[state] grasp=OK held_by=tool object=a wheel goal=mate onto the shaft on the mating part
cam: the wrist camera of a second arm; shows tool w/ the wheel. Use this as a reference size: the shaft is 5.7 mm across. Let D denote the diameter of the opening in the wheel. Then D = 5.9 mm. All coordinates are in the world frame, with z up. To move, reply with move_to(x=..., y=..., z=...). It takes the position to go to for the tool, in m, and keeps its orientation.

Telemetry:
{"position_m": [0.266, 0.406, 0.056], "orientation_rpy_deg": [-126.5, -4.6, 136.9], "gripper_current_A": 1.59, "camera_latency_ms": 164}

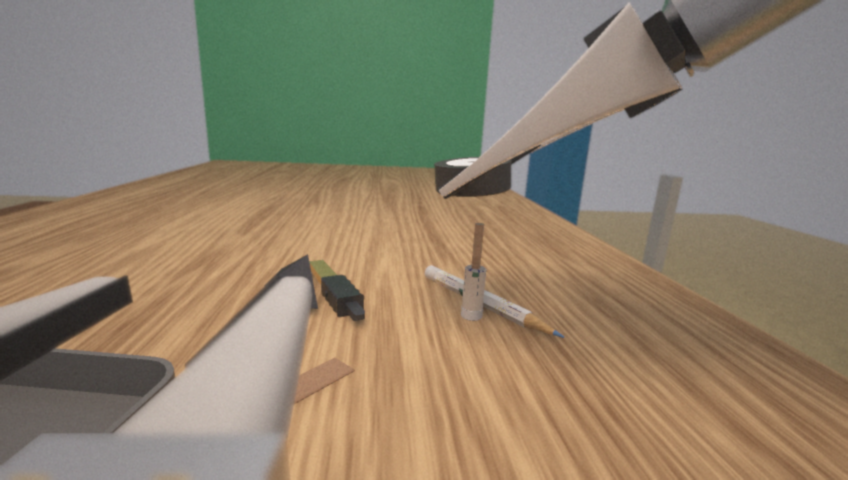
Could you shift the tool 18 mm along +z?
move_to(x=0.266, y=0.406, z=0.074)
